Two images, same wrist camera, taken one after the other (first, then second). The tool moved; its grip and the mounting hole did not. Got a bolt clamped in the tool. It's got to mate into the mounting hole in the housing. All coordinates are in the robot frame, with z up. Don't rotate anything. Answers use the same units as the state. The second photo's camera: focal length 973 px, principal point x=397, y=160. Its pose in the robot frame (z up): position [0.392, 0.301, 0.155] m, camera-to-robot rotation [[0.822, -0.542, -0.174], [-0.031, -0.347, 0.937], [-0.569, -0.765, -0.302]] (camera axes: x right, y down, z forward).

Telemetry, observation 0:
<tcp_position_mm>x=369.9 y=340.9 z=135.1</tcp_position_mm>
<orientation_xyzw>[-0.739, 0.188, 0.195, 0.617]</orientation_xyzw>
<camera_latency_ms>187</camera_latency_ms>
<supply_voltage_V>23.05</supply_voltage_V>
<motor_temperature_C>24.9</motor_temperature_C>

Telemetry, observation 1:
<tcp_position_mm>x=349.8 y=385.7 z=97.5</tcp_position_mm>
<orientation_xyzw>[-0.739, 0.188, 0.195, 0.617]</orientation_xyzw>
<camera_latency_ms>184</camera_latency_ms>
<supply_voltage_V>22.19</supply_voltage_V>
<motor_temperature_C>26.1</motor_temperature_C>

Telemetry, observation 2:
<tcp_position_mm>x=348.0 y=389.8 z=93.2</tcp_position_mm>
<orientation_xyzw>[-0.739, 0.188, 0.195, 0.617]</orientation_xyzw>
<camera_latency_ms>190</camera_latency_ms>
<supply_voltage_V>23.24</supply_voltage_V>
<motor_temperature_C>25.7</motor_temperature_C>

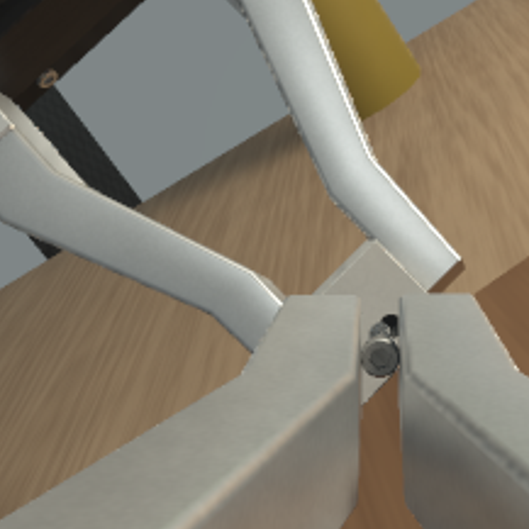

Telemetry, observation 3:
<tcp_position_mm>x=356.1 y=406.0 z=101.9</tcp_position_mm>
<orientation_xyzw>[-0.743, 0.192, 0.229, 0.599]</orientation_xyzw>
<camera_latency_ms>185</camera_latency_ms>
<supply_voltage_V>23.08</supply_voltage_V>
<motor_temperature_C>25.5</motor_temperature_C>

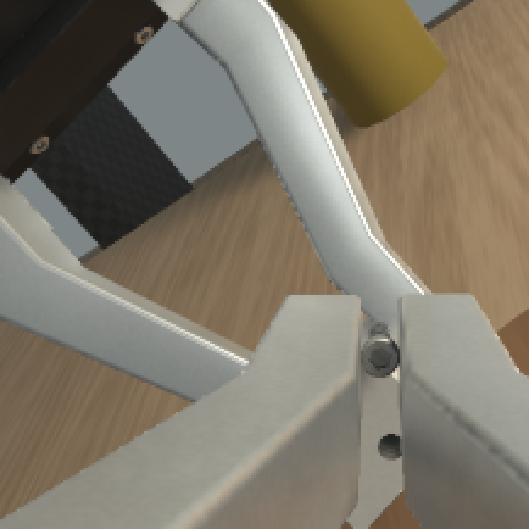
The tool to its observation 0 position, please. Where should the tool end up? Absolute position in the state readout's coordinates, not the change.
x=369.9 y=340.9 z=135.1
